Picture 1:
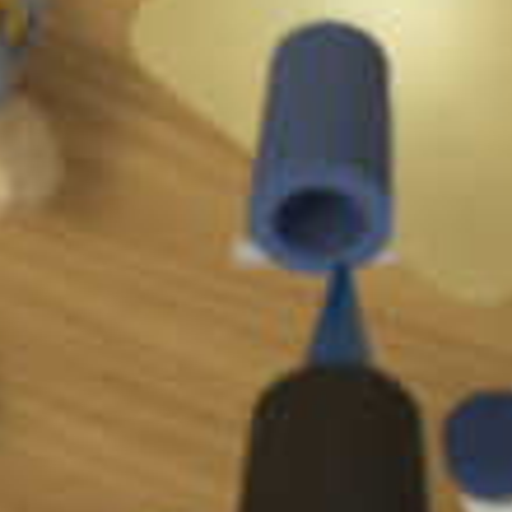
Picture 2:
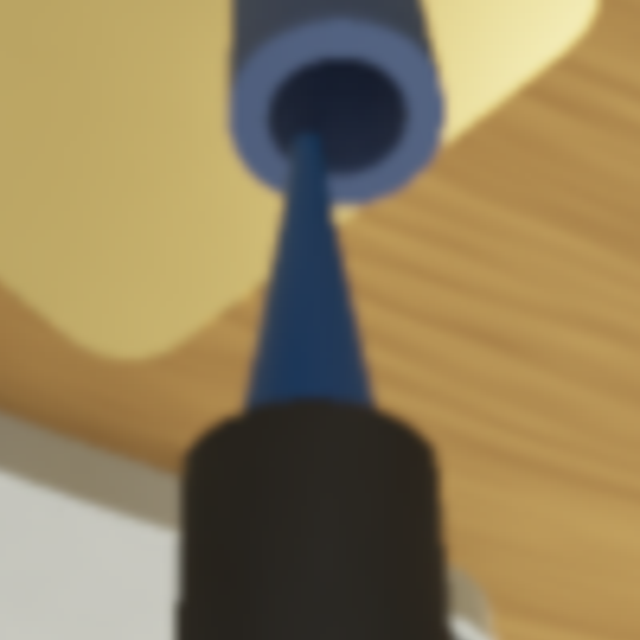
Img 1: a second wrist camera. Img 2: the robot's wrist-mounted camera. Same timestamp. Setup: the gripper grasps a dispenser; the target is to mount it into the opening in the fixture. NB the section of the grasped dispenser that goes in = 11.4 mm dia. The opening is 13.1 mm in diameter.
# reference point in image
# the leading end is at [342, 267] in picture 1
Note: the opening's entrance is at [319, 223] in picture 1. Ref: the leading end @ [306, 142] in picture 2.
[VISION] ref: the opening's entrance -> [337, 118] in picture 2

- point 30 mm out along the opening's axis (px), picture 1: [308, 389]
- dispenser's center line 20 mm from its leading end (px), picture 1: [339, 353]
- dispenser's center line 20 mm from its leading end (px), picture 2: [308, 320]
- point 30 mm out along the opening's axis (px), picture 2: [358, 321]
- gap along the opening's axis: 7.0 mm
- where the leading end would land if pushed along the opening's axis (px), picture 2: [303, 102]
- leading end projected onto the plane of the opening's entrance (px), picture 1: [343, 232]
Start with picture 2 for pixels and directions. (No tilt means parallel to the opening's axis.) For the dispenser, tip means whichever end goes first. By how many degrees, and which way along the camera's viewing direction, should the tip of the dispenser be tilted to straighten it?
12° away from the camera
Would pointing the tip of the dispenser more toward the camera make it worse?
Yes
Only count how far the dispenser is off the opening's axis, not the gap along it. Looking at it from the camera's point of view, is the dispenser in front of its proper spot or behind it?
front
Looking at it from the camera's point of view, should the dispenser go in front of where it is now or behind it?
behind
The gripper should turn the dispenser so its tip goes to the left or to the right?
So the tip goes to the left.
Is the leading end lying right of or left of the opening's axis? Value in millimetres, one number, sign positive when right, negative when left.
-3.0
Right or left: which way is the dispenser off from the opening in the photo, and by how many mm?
Left, 3.0 mm
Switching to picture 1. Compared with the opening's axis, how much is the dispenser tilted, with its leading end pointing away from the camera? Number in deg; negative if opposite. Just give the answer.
13
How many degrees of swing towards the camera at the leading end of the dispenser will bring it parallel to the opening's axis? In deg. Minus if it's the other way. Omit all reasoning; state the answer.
13
